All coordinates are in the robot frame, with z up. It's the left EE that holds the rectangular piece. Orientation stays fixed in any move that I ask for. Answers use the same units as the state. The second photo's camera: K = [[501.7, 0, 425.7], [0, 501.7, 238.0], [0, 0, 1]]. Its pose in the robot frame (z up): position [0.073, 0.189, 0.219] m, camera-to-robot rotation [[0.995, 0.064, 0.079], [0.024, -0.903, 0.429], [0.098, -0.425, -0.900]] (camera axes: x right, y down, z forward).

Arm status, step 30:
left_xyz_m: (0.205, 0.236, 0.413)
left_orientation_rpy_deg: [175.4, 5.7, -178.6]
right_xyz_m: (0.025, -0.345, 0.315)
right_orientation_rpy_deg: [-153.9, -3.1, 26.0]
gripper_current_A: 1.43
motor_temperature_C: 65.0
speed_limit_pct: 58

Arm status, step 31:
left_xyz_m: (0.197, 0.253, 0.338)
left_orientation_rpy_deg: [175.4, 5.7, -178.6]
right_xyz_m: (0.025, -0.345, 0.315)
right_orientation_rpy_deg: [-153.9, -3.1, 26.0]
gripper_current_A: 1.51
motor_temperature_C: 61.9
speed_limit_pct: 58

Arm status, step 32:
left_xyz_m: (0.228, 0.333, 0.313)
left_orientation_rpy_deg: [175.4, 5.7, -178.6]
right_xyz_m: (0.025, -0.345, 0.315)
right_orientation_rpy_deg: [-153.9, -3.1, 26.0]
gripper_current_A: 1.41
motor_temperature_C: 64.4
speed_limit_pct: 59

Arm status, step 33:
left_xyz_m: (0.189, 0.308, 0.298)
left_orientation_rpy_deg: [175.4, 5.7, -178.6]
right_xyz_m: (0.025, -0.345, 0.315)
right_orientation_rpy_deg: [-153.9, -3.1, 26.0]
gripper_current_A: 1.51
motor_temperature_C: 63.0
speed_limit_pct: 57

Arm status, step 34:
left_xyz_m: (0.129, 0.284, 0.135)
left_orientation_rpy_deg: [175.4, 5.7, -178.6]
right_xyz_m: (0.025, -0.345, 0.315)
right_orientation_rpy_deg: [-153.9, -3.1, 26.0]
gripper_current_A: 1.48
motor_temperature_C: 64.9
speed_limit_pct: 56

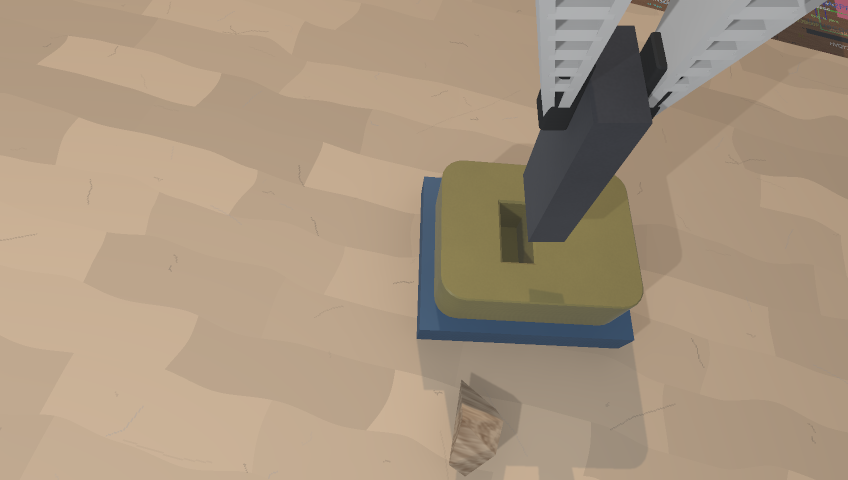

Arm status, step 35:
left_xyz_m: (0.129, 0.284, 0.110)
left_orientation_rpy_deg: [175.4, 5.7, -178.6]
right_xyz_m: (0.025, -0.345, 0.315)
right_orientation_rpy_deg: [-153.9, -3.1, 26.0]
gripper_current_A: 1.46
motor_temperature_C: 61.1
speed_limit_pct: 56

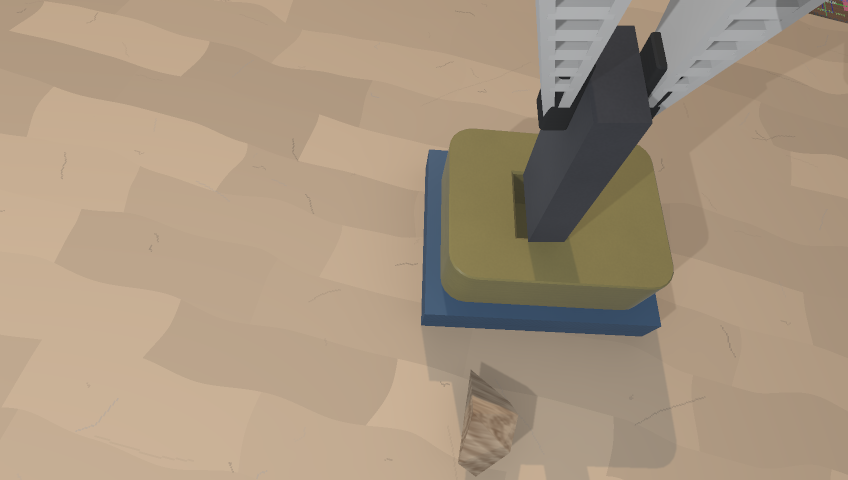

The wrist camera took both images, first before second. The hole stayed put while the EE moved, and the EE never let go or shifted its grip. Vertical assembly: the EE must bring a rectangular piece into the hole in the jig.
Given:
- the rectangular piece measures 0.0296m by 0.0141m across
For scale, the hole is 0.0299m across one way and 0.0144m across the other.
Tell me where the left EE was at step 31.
(0.197, 0.253, 0.338)
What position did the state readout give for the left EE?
(0.129, 0.284, 0.110)
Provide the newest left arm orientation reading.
[175.4, 5.7, -178.6]
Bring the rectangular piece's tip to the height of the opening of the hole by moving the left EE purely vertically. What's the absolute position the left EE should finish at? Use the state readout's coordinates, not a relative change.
(0.129, 0.284, 0.107)
